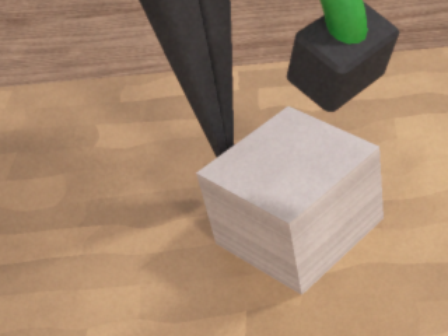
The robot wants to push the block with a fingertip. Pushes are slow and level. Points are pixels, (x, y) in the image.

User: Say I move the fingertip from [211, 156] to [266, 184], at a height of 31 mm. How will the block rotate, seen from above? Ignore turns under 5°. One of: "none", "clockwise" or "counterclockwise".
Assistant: counterclockwise
